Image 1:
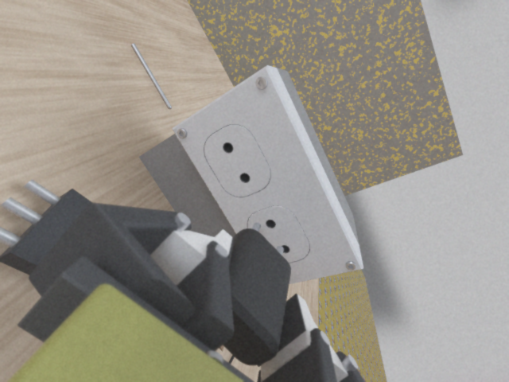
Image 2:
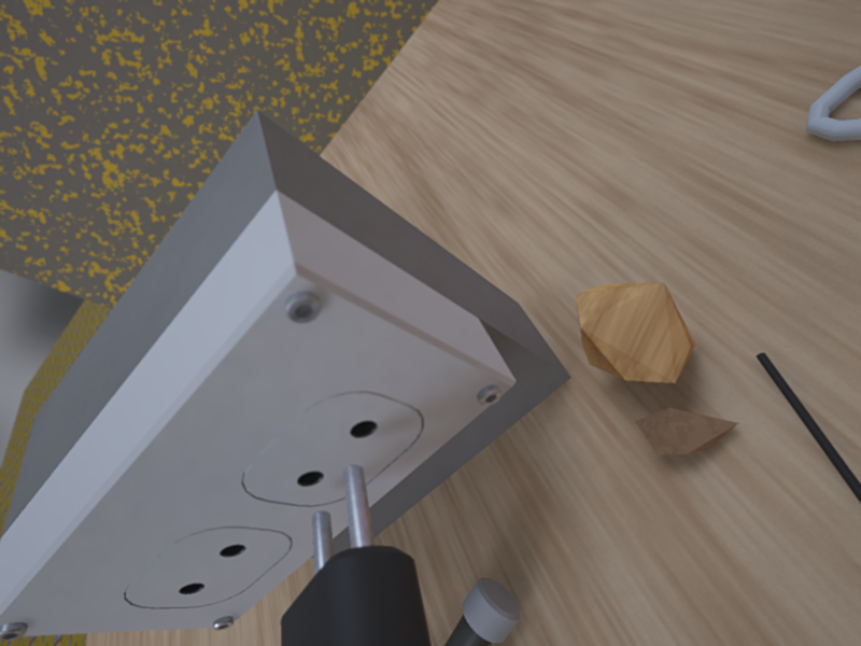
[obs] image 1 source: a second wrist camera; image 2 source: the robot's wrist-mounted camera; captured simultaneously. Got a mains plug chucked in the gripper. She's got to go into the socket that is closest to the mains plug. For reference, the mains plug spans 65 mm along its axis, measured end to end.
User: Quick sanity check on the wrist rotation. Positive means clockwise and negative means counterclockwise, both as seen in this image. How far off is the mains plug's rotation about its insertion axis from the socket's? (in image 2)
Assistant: -17°
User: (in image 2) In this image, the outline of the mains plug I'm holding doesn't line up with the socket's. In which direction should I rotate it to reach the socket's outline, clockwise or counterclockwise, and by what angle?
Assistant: Clockwise, 17°.
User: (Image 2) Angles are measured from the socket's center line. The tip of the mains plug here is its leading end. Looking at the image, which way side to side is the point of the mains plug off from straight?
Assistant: Right
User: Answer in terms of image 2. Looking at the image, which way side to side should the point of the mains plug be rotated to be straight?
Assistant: Left
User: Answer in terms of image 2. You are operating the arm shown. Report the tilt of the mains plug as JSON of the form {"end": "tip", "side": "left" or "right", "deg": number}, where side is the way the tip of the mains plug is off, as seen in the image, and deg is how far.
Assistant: {"end": "tip", "side": "right", "deg": 6}
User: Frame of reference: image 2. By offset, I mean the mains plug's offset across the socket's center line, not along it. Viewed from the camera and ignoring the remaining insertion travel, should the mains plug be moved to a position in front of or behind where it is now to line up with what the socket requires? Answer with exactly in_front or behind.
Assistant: in_front
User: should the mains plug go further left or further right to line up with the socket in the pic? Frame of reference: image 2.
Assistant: further right
